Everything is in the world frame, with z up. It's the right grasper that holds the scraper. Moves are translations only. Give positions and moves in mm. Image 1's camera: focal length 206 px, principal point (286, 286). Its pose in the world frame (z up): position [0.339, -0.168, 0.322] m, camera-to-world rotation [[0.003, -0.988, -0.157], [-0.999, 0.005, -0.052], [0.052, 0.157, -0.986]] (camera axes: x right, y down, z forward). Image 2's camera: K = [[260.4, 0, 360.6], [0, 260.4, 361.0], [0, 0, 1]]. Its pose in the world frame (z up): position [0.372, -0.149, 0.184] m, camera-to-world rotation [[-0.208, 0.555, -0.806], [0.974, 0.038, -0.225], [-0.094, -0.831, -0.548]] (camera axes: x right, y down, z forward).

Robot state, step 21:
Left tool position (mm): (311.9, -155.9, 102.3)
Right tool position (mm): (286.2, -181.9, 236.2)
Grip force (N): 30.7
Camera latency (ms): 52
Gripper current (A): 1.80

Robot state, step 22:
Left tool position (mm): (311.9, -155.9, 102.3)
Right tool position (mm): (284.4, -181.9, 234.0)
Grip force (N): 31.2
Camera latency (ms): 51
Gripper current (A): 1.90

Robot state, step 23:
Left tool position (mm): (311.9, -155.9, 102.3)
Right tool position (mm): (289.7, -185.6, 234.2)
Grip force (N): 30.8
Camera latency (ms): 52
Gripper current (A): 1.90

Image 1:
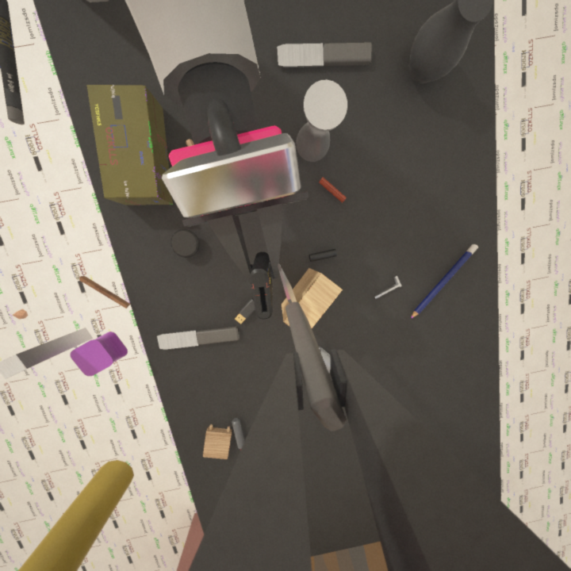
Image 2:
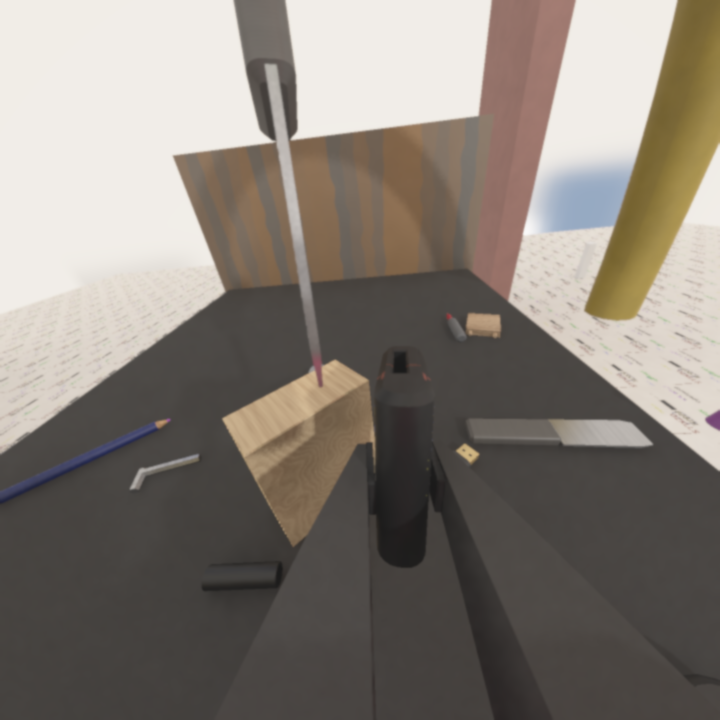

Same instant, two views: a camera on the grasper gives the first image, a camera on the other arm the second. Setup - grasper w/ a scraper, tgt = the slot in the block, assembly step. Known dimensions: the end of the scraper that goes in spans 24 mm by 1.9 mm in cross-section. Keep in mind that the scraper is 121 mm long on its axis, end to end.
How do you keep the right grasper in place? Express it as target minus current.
(0.0, 0.0, 0.0)

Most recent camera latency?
52 ms

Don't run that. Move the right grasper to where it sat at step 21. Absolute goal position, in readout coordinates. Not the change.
(286.2, -181.9, 236.2)
